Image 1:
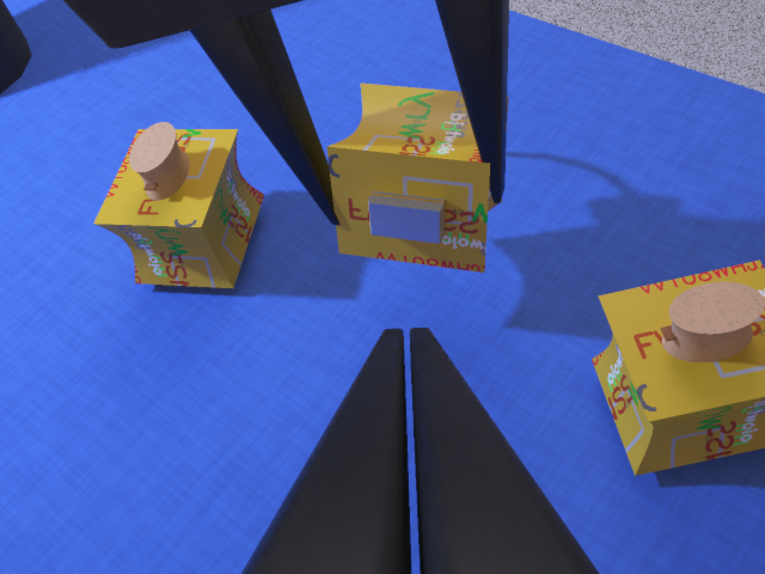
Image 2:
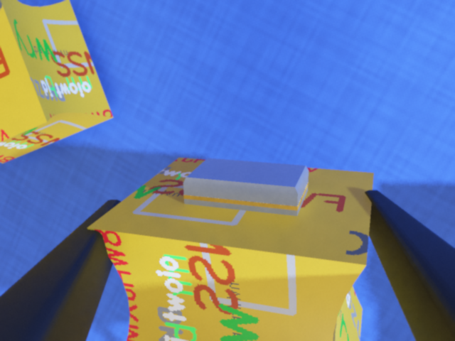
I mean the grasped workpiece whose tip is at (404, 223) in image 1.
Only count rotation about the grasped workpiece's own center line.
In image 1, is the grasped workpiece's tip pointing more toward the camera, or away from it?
toward

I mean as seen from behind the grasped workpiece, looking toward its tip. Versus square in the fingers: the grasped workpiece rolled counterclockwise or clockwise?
counterclockwise

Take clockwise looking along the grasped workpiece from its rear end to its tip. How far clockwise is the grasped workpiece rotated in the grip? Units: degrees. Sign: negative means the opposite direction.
-16.9

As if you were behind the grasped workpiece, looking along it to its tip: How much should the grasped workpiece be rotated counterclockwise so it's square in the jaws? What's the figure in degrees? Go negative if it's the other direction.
-16.9

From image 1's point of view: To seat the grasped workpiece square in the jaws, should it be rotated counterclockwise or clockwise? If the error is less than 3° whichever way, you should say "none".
counterclockwise
